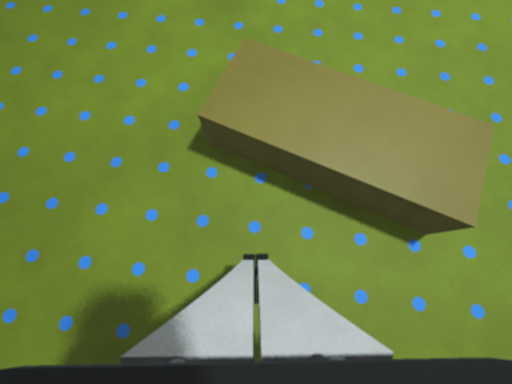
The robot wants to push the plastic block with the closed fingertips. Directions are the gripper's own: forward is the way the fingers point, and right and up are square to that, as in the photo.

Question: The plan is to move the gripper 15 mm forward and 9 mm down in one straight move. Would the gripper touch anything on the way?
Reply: No

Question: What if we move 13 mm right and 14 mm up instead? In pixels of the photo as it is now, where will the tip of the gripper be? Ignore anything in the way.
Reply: [282, 236]

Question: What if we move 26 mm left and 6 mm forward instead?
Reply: [207, 255]

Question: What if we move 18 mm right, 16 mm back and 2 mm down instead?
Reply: [296, 283]

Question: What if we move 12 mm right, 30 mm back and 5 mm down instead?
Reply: [287, 311]
